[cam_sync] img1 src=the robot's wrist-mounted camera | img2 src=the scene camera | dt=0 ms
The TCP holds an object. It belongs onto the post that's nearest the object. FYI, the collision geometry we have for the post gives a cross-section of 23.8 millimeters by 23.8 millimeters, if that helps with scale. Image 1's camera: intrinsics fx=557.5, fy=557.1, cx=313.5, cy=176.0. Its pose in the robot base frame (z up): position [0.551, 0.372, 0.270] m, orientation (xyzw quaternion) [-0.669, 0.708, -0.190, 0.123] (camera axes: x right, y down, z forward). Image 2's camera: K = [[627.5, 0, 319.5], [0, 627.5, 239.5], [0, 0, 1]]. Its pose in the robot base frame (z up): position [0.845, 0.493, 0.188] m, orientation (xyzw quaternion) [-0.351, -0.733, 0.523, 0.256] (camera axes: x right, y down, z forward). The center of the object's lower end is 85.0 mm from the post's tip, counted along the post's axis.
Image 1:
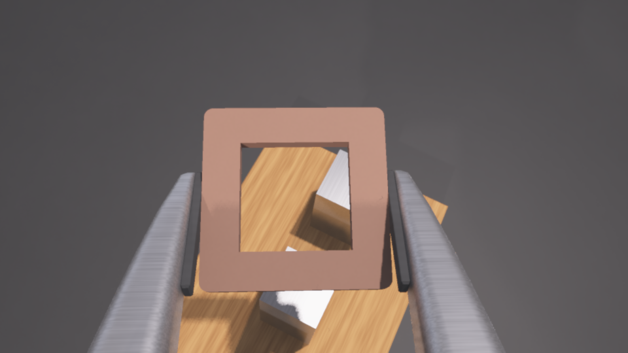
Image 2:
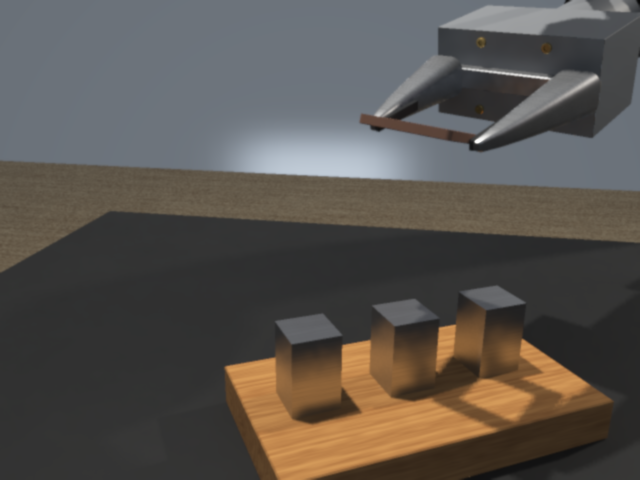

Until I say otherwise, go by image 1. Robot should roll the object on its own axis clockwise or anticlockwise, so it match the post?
clockwise

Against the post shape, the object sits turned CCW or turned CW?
CCW

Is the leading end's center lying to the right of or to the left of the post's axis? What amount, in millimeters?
left, 6.5 mm

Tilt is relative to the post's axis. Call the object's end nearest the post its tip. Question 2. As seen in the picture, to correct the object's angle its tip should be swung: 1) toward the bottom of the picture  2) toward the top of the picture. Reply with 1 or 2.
1

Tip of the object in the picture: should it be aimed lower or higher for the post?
lower

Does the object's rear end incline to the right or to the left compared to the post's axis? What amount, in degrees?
left, 2.7°

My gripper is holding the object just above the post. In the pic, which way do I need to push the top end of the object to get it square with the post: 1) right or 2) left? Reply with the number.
1

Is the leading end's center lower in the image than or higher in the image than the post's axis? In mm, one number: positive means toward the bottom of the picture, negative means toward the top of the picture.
0.5

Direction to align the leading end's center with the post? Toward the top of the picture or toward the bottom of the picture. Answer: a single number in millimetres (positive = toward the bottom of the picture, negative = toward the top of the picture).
-0.5
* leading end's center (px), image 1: (295, 198)
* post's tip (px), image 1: (301, 286)
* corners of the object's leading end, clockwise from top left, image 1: (206, 114), (381, 113), (390, 289), (201, 292)
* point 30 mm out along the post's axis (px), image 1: (306, 263)
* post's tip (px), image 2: (405, 311)
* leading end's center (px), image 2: (428, 135)
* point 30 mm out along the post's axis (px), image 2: (408, 252)
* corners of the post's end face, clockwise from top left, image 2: (371, 305), (414, 298), (439, 318), (394, 326)
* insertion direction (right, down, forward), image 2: [-0.01, 0.95, 0.32]
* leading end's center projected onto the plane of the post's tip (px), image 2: (417, 315)
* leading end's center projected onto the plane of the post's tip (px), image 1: (284, 287)

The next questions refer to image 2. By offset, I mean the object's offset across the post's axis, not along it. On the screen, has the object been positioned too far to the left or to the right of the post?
It has been positioned too far to the right.
